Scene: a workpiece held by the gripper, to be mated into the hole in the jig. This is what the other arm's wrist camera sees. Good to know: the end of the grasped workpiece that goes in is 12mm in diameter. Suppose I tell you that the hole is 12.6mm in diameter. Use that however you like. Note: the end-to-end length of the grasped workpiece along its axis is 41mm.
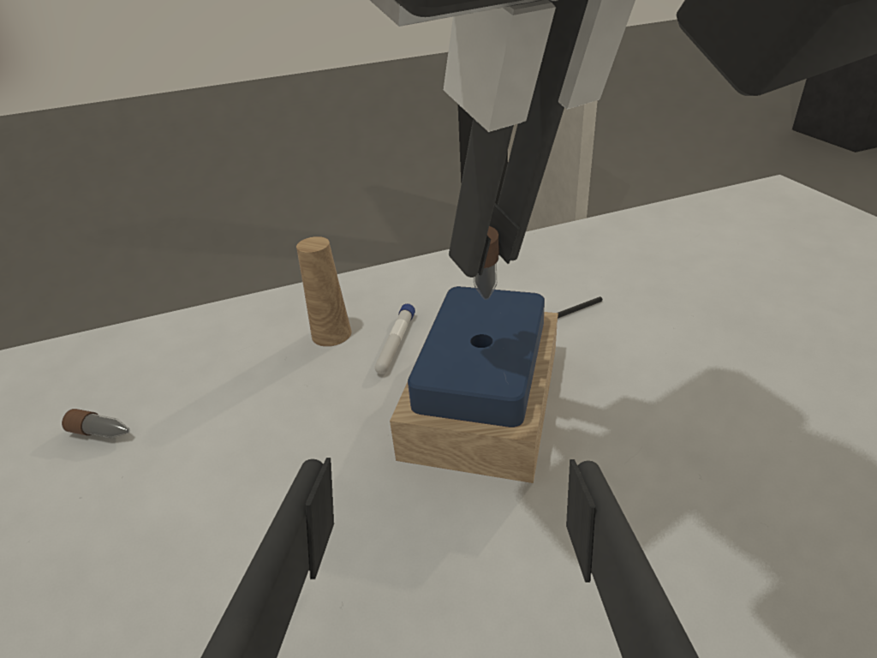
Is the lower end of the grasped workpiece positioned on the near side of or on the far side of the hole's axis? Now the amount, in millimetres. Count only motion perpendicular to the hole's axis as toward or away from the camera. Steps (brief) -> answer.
Tip at [486, 297], hole at [481, 341]
Gap along the axis ≈ 31.1 mm
Pushed straight in, it lands at [487, 345]
Its miss has a component of 4.8 px to the near side
Scale that way ≈ 1.11 px/mm
Offset = 4.8 / 1.11 = 4.3 mm
Final answer: near side, 4.3 mm
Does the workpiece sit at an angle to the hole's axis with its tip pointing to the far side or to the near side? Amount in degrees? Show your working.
If it were straight, the workpiece would be seen about 57° from end-on
It's seen about 44° from end-on
Its top leans 57 - 44 = 13° to the near side, so its tip points to the far side
Final answer: far side, 13°
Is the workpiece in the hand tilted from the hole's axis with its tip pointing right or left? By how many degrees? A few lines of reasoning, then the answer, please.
Tip at [486, 297]
20 mm back along its center line: [484, 269]
If it were straight, that would be at [485, 264]
The difference has a component of 1.1 px left
At about 2.04 px/mm, that's 1.1 / 2.04 = 0.5 mm
Its top leans asin(0.5 / 20) = 1° that way, so its tip points right
Final answer: right, 1°
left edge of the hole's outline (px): [470, 341]
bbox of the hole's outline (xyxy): [470, 334, 492, 348]
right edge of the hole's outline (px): [492, 340]
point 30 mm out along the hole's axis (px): [480, 295]
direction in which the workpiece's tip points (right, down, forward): [0.10, 0.66, 0.75]
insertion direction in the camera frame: [0.06, 0.81, 0.59]
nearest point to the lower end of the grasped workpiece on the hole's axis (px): [480, 293]
